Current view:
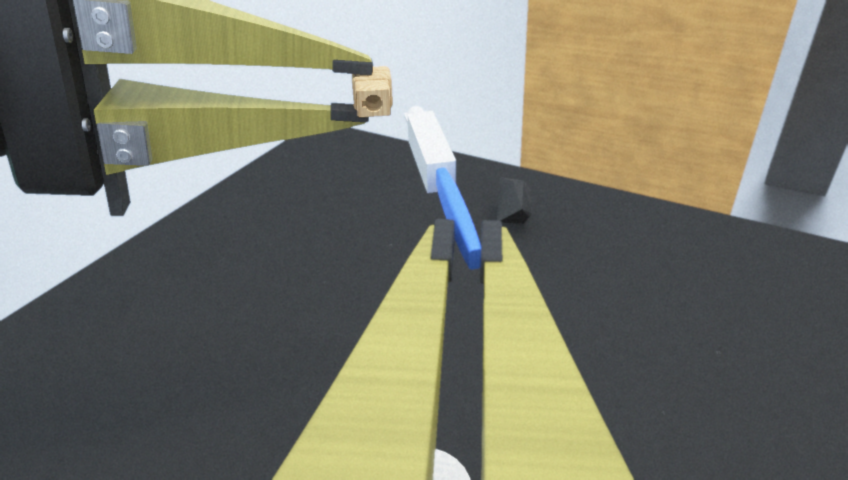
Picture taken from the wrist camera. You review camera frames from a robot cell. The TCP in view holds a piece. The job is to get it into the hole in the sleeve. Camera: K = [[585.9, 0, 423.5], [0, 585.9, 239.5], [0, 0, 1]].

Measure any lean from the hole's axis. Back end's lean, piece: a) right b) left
a

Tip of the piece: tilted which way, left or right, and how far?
5° to the left

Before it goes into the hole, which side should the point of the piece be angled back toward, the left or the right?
It should be angled back toward the right.

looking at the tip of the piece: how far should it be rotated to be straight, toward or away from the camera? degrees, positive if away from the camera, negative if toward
+4°

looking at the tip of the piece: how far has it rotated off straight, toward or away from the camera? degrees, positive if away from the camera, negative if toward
-4°

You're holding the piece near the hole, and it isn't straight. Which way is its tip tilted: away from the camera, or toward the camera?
toward

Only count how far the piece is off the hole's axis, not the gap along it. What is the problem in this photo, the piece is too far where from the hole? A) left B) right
B

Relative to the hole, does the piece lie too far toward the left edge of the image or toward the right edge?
It lies too far toward the right edge.

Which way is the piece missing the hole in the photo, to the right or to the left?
It's missing it to the right.

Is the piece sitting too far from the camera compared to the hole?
No
